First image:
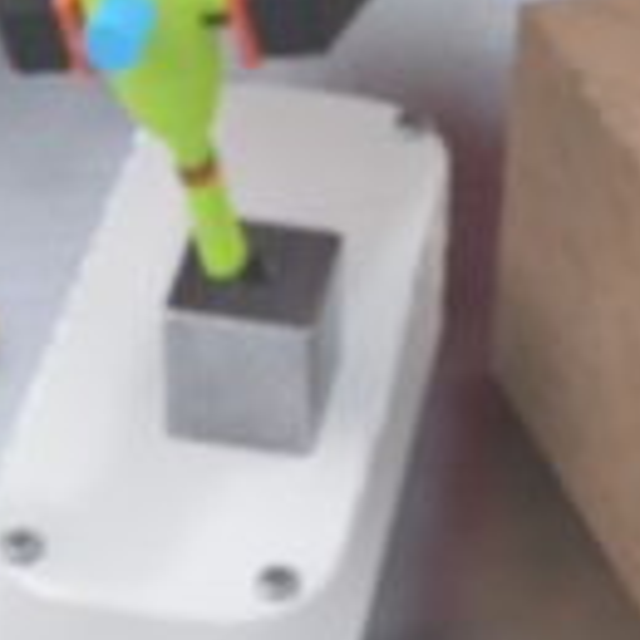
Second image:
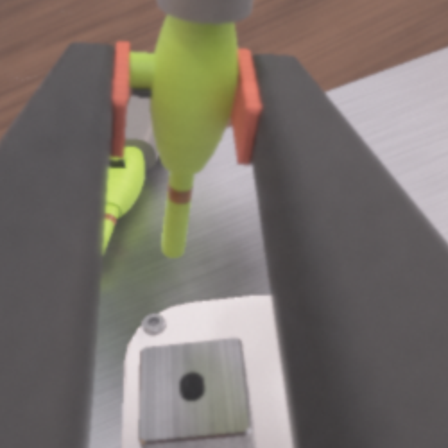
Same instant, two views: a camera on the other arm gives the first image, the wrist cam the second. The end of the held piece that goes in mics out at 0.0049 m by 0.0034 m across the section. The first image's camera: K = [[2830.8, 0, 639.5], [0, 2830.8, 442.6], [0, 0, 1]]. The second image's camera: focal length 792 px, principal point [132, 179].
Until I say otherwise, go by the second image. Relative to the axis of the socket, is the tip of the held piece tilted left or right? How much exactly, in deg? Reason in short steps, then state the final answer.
Tip at [172, 247]
30 mm back along its center line: [194, 68]
If it were straight, that would be at [136, 71]
The difference has a component of 56.9 px right
At about 8.06 px/mm, that's 56.9 / 8.06 = 7.1 mm
Its top leans asin(7.1 / 30) = 14° that way, so its tip points left
Answer: left, 14°
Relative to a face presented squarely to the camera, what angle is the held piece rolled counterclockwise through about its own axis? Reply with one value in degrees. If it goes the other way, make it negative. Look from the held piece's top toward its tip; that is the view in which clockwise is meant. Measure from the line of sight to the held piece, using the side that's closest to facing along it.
6
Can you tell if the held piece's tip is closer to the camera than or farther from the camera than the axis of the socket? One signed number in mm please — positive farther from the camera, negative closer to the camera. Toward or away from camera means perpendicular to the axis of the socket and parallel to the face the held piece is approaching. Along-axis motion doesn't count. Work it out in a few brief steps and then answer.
The second image: tip at [172, 247], socket at [192, 386]
The first image: tip at [225, 261], socket at [254, 270]
Let g be the gap along the axis, d the offset away from the second image's camera, and s the offset to the right in the second image
s ≈ 1.4 mm
In the second image it looks 19.9 mm out along the axis: 0.62 g + 0.79 d - 0.01 s = 19.9
In the first image it looks 0.8 mm out along the axis: 0.78 g - 0.63 d + 0.05 s = 0.8
Solving: g = 13.0 mm, d = 15.0 mm
Answer: 15.0
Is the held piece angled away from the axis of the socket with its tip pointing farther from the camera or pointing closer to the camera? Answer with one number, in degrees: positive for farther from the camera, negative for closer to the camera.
2
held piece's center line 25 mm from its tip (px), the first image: [157, 35]
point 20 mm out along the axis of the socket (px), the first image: [255, 107]
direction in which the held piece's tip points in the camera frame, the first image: [0.15, 0.75, 0.64]
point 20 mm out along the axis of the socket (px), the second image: [170, 288]
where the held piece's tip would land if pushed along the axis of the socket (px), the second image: [185, 308]
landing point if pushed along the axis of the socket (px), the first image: [226, 366]
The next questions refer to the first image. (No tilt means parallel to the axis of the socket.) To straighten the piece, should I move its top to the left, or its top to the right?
Top to the right
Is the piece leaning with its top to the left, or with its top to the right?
Top to the left
